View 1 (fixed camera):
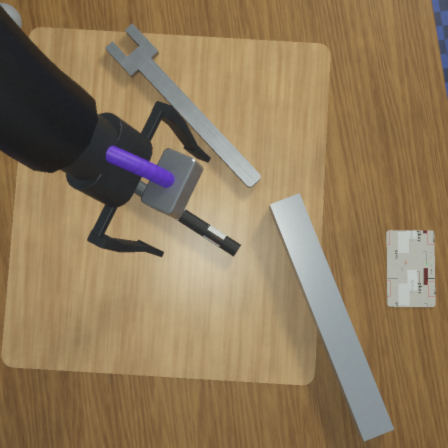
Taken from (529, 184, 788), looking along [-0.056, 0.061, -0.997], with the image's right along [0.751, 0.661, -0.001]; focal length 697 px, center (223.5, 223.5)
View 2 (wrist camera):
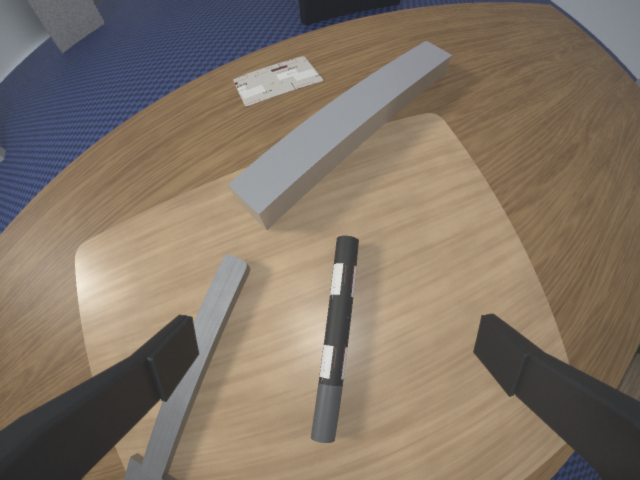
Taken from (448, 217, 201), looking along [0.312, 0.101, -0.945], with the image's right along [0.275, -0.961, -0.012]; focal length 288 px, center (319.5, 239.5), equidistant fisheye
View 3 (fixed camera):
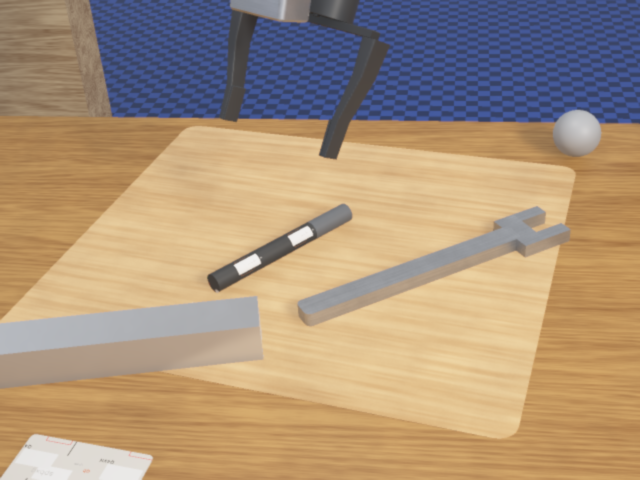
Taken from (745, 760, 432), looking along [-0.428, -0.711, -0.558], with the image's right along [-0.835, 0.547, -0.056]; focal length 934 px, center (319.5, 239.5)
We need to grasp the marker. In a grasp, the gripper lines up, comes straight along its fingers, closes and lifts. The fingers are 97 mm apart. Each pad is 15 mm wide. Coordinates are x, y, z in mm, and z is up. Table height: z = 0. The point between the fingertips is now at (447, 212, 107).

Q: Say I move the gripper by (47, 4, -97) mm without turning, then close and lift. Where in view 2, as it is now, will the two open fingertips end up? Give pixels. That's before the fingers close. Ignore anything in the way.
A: (273, 270) and (413, 269)

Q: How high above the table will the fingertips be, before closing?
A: 11 mm

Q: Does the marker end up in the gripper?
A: Yes

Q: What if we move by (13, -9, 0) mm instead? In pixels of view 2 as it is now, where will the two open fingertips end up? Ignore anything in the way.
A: (231, 310) and (502, 304)

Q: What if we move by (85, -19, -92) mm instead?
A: (320, 226) and (451, 227)
